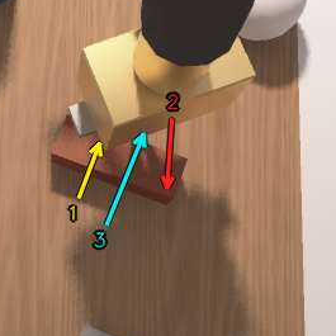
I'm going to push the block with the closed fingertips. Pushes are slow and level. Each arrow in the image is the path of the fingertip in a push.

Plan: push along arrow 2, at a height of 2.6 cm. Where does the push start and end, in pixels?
From [171, 119] to [167, 187]

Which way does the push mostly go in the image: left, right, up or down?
down

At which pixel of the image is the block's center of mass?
[117, 160]

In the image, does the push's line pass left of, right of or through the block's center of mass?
Right of it

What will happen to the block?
It slides, and turns clockwise by about 25° (seen from above).
